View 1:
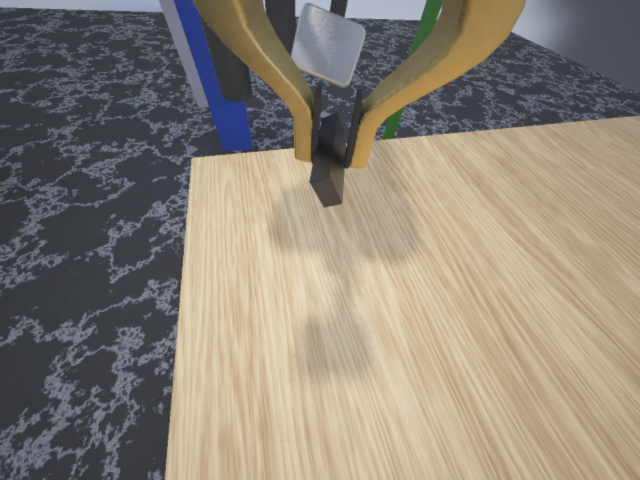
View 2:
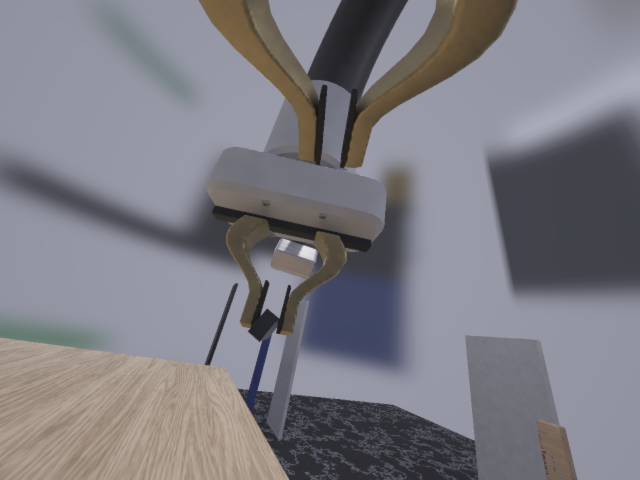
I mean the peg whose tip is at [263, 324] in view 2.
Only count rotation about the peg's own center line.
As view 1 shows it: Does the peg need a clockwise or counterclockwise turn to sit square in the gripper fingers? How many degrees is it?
Clockwise, 27°
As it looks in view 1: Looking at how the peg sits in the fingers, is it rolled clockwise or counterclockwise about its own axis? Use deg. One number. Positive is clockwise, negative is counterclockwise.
-27
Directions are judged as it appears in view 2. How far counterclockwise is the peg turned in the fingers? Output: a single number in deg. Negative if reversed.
-27
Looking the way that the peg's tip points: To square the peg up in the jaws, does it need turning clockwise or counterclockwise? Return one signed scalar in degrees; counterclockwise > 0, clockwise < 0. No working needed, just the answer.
-27
